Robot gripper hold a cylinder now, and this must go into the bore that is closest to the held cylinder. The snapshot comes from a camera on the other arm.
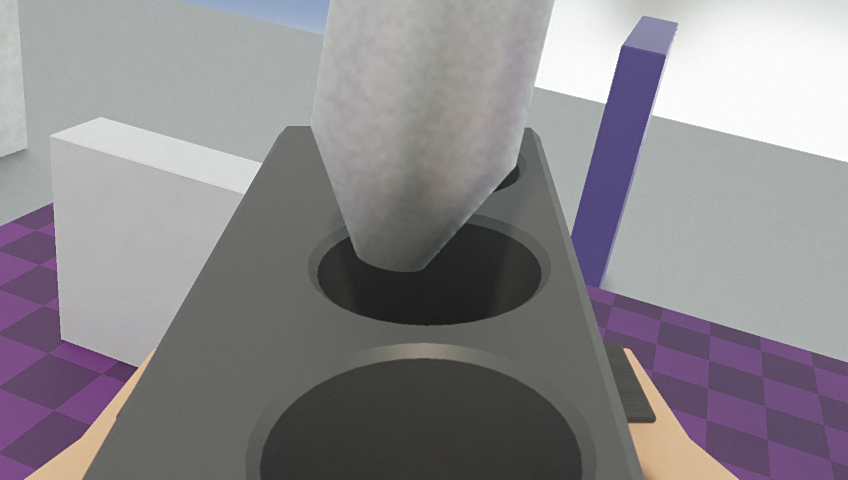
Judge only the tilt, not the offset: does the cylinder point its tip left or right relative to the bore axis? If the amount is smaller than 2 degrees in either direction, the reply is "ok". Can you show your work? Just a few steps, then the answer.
Tip at (391, 258)
30 mm back along its center line: (433, 42)
If it were straight, that would be at (385, 43)
The difference has a component of 48.1 px right
At about 7.93 px/mm, that's 48.1 / 7.93 = 6.1 mm
Its back end leans asin(6.1 / 30) = 12° that way, so its tip points left
=> left
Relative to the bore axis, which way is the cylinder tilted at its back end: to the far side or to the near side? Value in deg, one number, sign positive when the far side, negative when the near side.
9
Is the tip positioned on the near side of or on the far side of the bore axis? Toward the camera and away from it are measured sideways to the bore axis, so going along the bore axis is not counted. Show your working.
Tip at (391, 258), bore at (429, 259)
Gap along the axis ≈ 1.4 mm
Pushed straight in, it lands at (391, 267)
Its miss has a component of 7.1 px to the near side
Scale that way ≈ 3.35 px/mm
Offset = 7.1 / 3.35 = 2.1 mm
=> near side
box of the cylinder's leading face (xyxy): [356, 246, 425, 271]
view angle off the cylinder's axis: 71 degrees
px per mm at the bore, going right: 7.0
